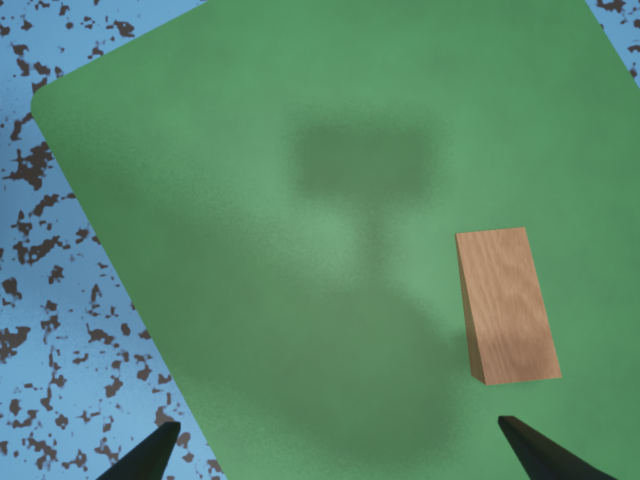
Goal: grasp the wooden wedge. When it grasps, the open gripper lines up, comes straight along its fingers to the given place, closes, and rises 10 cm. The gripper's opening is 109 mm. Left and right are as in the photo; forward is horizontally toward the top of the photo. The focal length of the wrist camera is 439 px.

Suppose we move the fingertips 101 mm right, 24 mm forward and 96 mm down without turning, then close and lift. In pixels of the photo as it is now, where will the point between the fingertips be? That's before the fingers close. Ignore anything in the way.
(505, 319)

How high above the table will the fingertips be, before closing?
6 mm

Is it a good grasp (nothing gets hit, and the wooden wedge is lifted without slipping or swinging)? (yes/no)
yes

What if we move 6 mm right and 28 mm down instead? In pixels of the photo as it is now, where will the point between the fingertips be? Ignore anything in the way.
(349, 399)

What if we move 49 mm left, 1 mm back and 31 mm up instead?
(168, 469)
